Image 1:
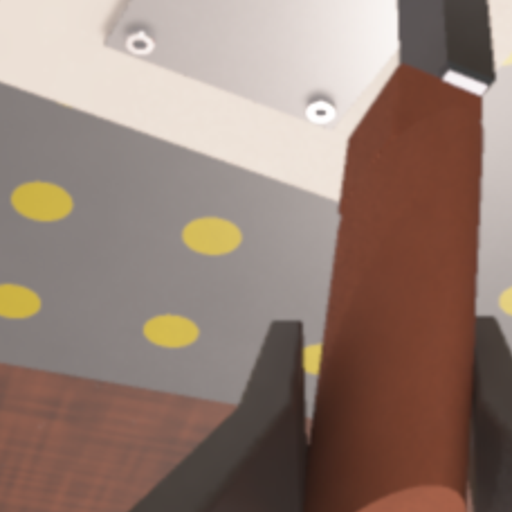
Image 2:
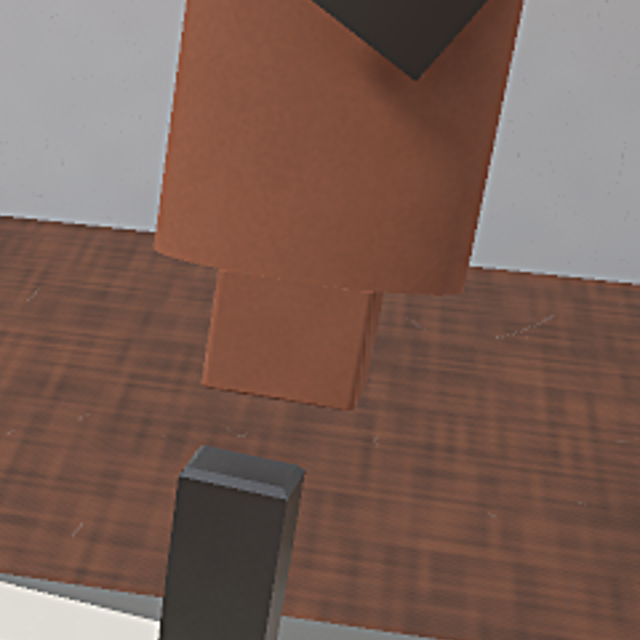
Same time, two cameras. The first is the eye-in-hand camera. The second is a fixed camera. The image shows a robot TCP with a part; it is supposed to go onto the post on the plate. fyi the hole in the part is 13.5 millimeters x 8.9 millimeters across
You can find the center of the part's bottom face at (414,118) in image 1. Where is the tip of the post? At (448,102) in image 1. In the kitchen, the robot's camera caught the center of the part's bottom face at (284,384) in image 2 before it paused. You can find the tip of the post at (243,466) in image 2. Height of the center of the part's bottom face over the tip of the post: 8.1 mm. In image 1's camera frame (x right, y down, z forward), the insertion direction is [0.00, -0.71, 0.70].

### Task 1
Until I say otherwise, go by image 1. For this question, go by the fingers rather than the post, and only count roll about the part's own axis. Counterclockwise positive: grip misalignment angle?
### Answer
-27°
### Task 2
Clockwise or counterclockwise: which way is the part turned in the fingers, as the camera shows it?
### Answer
clockwise
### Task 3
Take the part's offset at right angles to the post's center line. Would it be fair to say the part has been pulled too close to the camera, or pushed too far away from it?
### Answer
pulled
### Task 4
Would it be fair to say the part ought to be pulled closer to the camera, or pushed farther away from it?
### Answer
pushed
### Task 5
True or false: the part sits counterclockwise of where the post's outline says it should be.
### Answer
True.
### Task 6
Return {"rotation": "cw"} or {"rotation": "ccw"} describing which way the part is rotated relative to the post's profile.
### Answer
{"rotation": "ccw"}
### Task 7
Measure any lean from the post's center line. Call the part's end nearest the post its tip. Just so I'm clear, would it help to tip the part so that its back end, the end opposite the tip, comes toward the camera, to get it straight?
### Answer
No
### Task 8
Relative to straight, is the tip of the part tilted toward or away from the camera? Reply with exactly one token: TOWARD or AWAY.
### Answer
AWAY
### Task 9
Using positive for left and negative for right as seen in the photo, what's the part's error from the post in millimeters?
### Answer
+5.0 mm
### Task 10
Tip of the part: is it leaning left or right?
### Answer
Right.
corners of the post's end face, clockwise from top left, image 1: (449,71), (488,86), (447,132), (409,118)
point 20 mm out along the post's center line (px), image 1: (455,208)
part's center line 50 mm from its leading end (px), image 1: (385,419)
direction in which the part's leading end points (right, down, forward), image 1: [0.10, -0.68, 0.73]
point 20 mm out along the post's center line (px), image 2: (266,307)
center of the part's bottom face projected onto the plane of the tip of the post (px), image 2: (275,445)
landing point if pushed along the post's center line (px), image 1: (412,77)
